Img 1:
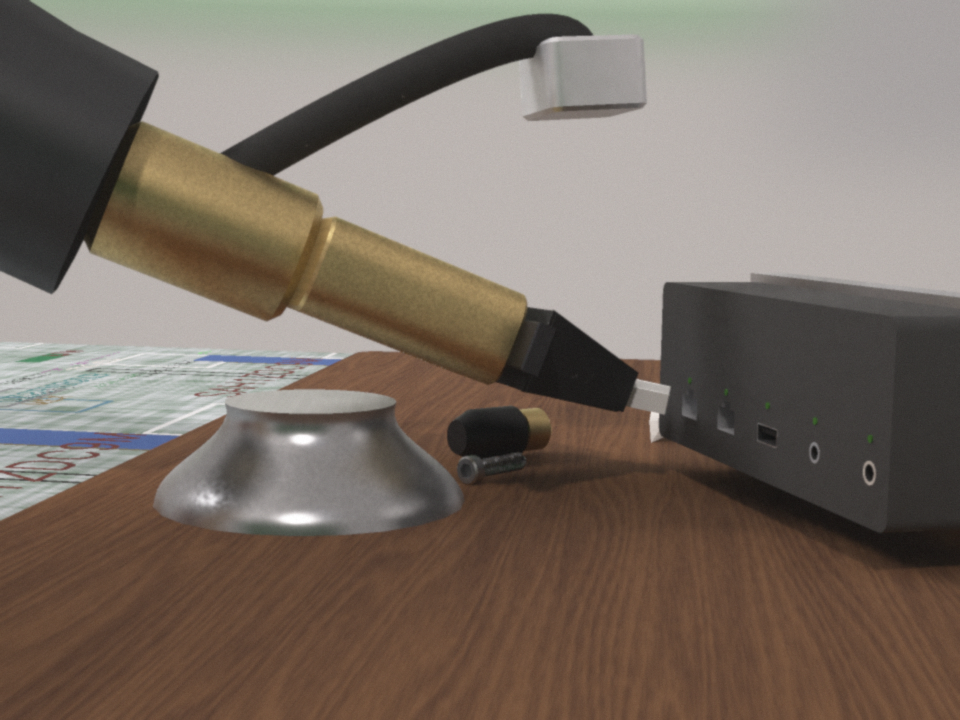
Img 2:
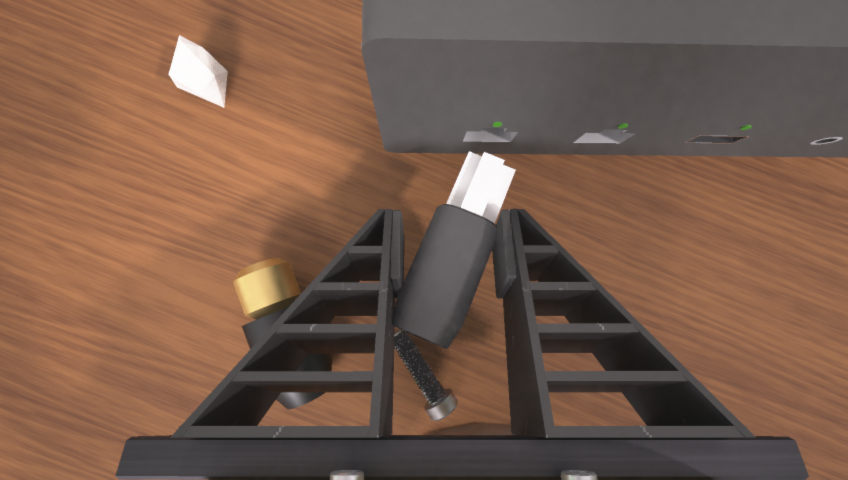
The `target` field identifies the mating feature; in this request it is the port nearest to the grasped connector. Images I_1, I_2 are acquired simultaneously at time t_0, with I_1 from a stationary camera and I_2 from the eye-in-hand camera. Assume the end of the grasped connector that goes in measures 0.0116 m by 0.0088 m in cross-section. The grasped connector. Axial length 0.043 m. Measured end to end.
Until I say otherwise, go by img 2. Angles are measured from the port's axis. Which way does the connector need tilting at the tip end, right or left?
Left
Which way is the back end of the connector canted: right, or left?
It's canted left.
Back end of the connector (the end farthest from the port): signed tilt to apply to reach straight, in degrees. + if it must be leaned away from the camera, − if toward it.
16°
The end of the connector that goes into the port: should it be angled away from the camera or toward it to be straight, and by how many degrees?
Toward the camera, 16°
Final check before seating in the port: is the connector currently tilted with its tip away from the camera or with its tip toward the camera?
It is tilted with its tip 16° away from the camera.
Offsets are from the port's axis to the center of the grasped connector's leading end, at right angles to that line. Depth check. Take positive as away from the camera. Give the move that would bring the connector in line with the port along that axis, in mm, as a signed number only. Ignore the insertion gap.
+1.2
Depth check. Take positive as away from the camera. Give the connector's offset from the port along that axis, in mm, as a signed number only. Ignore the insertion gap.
-1.2
